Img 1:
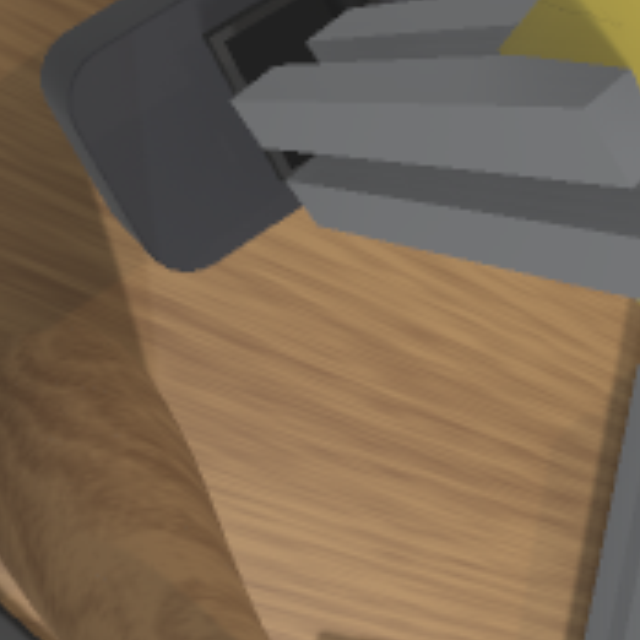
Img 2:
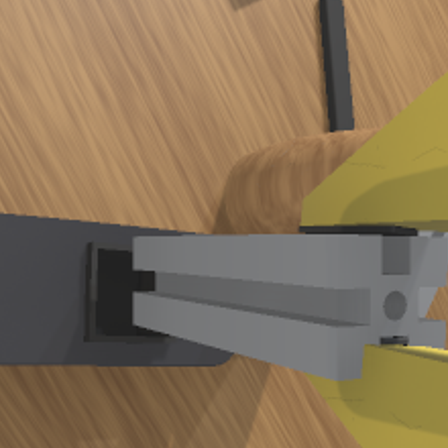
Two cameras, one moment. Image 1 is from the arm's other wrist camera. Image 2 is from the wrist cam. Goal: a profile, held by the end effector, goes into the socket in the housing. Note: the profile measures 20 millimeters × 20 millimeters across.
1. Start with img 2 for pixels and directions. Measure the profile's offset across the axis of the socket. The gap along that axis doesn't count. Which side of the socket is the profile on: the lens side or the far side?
the far side
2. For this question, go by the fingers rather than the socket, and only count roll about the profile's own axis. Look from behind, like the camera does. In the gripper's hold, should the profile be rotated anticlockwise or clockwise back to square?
It should be rotated clockwise by 5 degrees.
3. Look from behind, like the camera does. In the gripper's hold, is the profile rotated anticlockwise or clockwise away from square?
It's rotated anticlockwise by 5 degrees.
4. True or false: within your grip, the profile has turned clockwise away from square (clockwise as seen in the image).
False
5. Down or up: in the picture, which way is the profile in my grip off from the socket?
up
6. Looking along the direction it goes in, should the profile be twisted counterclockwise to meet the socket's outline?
No.
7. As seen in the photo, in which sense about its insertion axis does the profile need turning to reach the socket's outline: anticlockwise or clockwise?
clockwise
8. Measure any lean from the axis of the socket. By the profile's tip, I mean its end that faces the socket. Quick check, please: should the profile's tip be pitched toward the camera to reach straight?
Yes
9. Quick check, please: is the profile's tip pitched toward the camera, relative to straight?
No
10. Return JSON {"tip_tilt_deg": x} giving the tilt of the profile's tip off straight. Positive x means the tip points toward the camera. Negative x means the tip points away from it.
{"tip_tilt_deg": -7}
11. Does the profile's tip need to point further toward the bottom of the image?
Yes
